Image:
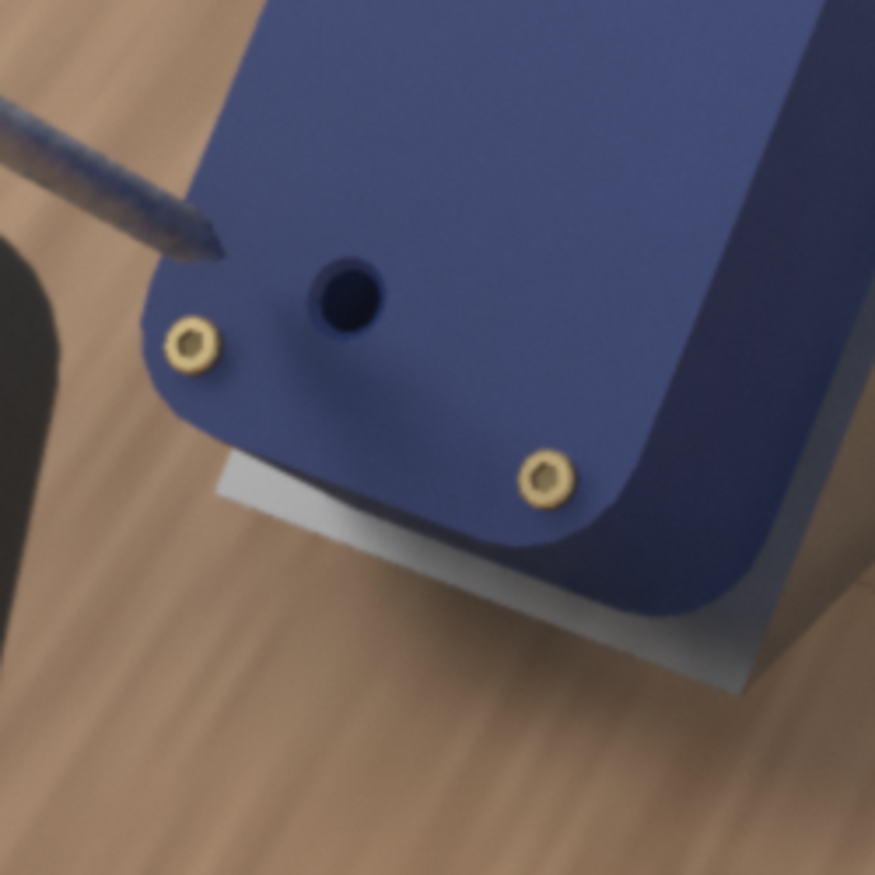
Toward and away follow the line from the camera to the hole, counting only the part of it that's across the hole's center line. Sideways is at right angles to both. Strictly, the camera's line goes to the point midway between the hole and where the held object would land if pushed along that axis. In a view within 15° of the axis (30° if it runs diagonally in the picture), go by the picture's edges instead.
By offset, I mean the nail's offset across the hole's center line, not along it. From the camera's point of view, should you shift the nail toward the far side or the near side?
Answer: The near side
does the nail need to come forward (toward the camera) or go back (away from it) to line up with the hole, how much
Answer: forward, 8.3 mm
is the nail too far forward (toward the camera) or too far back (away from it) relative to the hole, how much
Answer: too far back, 8.3 mm
